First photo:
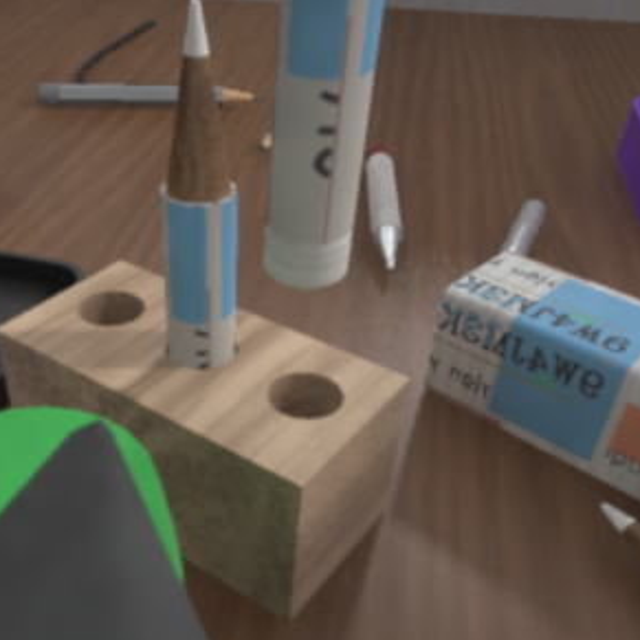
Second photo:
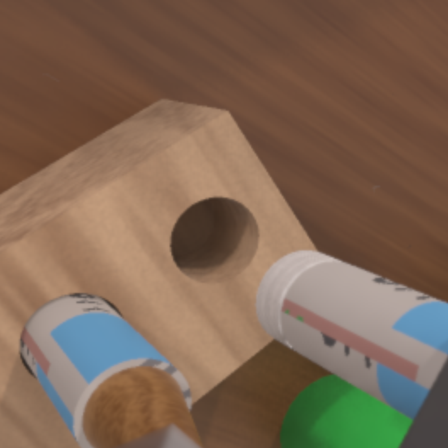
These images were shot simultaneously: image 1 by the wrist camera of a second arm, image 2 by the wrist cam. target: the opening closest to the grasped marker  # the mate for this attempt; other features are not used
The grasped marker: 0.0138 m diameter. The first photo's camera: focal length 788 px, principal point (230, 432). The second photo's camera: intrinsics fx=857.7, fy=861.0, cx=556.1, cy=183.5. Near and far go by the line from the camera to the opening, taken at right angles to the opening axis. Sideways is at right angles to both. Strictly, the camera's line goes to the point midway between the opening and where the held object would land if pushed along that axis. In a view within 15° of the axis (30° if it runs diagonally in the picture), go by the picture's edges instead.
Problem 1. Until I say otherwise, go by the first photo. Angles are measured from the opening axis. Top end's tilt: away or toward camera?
toward
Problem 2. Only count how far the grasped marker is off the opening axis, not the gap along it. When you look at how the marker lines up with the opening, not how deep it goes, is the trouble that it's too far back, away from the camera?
No
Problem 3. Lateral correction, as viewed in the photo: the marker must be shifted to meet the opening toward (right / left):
Right
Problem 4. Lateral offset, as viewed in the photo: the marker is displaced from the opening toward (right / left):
Left
